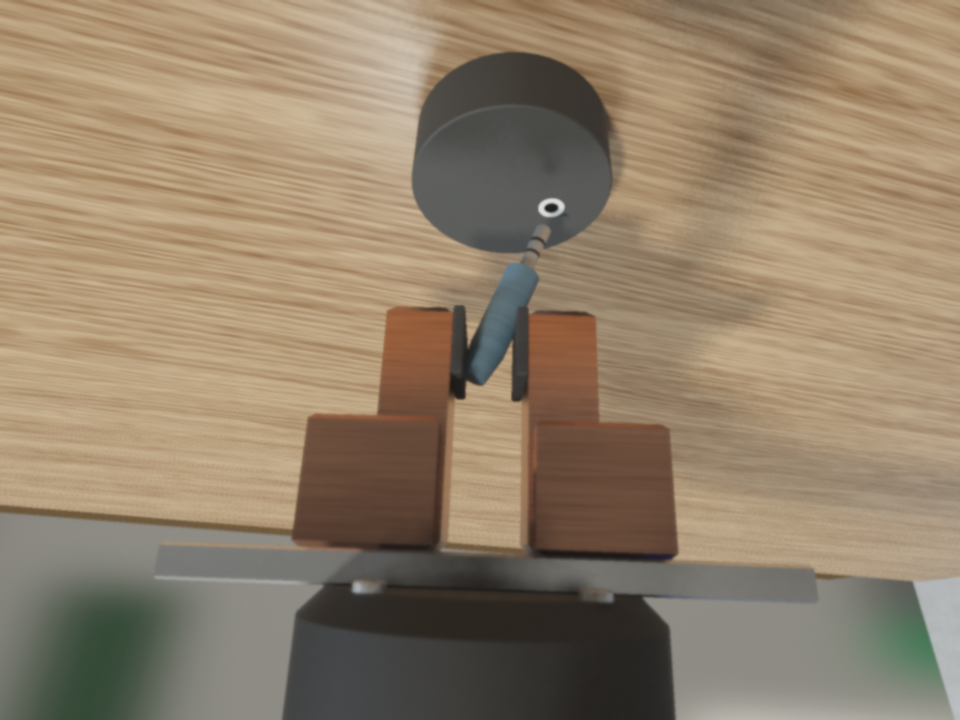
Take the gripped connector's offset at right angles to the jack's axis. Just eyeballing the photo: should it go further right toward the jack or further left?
It should go further right.
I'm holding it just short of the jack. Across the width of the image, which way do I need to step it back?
To the right.
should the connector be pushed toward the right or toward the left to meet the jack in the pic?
toward the right
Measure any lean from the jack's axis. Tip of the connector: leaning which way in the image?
Right
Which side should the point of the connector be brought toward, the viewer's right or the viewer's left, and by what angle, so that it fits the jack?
The viewer's left, 21°
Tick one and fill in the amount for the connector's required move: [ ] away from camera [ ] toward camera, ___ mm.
Away from camera, 5.7 mm
